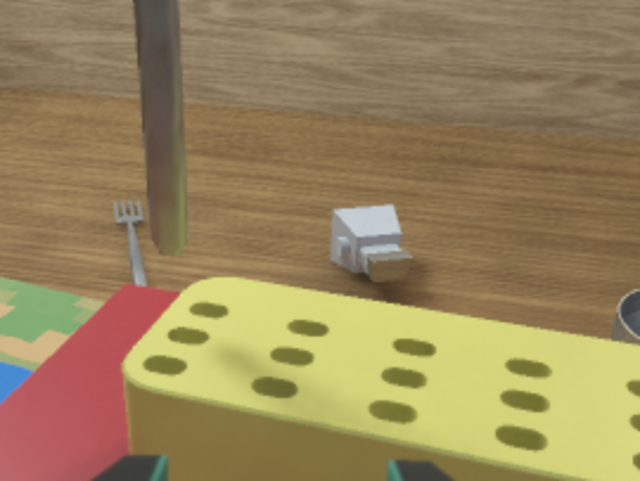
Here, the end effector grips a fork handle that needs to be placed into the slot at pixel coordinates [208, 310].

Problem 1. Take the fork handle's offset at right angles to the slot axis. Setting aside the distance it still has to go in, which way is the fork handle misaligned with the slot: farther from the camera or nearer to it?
Nearer

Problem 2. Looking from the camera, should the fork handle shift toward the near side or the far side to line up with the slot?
Far side

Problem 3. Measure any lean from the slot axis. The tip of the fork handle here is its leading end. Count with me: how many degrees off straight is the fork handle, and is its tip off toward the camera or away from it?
4 degrees, away from the camera.

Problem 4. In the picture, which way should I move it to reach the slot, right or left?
right

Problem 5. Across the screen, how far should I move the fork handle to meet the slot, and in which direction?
8.1 mm to the right

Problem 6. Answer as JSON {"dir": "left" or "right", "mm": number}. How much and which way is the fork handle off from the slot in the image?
{"dir": "left", "mm": 8.1}
